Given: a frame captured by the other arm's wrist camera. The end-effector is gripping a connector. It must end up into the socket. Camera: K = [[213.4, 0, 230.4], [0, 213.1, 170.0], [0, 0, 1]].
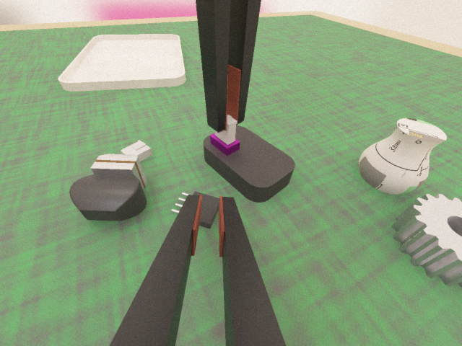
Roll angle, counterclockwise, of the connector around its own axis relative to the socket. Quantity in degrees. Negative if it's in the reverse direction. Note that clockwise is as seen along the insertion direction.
0

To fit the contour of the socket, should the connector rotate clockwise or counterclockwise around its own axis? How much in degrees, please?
0 degrees

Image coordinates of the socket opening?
(224, 138)

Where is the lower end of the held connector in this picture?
(224, 138)

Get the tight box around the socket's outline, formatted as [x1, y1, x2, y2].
[214, 132, 235, 145]

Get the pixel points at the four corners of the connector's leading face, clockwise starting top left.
(215, 135), (222, 132), (235, 141), (227, 145)

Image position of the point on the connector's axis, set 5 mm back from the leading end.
(225, 133)

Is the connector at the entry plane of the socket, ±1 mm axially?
yes

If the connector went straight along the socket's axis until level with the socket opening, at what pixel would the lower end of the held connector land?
(224, 138)
